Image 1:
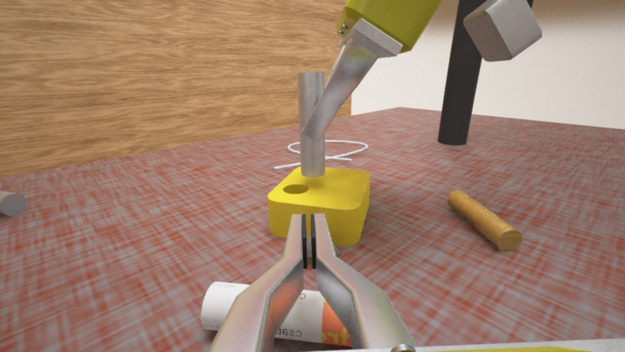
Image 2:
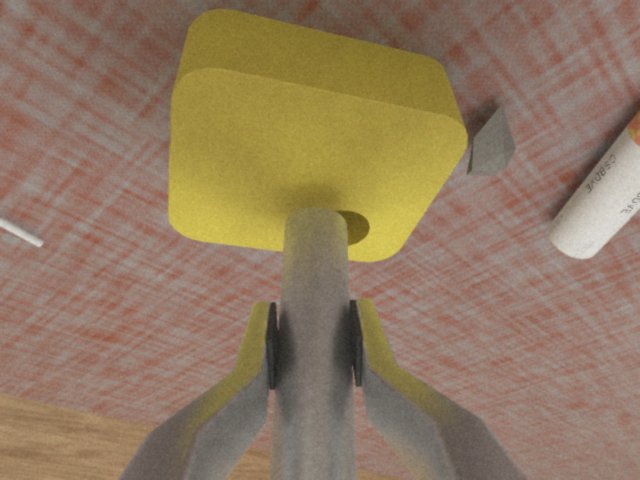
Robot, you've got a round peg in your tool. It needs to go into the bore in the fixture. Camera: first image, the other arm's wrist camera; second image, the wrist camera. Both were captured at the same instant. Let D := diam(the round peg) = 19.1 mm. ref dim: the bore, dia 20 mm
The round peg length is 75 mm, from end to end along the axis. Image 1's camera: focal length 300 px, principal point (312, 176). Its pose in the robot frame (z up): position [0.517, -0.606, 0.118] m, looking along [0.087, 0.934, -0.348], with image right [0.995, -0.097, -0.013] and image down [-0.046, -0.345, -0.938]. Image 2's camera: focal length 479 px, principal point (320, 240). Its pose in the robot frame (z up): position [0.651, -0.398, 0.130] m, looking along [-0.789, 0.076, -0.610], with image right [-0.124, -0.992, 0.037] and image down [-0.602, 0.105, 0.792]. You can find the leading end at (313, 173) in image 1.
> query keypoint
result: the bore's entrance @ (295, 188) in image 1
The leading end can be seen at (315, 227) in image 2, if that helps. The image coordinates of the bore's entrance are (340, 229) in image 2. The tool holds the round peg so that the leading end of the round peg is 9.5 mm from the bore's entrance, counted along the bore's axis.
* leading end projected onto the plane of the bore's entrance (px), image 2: (314, 204)
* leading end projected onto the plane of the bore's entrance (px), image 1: (313, 184)
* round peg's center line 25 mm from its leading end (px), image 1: (312, 141)

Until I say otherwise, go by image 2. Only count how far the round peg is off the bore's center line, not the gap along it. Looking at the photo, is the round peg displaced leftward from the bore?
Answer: Yes

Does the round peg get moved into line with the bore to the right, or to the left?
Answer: right
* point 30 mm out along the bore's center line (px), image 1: (294, 151)

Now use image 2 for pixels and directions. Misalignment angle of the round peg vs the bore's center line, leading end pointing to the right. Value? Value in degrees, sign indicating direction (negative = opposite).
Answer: +2

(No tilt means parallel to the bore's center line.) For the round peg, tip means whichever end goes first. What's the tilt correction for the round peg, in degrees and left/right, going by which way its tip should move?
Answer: 2° left

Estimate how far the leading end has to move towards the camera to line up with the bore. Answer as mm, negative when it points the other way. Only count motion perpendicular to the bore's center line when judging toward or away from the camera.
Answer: -14

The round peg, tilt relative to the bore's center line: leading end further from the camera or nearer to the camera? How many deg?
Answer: 1° nearer
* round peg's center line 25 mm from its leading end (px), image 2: (315, 299)
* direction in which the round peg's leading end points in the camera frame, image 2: [0.00, -0.80, 0.60]
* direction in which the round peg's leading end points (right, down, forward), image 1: [0.03, 0.95, 0.31]
